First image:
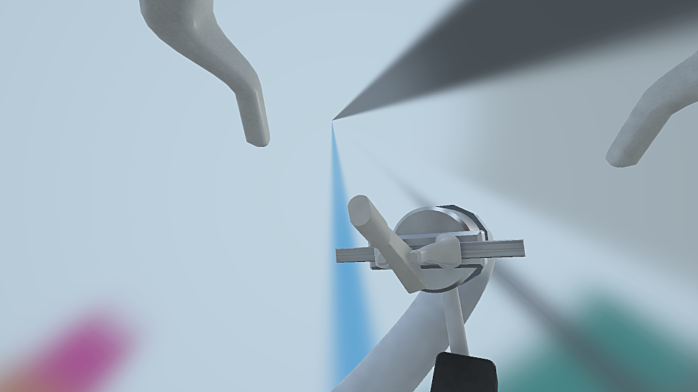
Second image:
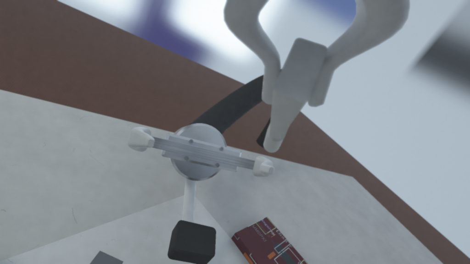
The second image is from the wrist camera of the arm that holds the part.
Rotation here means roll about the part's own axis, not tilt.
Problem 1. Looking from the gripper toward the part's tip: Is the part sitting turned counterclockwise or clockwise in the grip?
Clockwise
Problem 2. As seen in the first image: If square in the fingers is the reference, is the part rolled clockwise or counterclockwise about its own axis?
Counterclockwise
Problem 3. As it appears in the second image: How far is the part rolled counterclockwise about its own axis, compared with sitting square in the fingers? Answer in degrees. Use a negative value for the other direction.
-19
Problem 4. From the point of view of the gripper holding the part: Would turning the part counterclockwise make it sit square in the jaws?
Yes
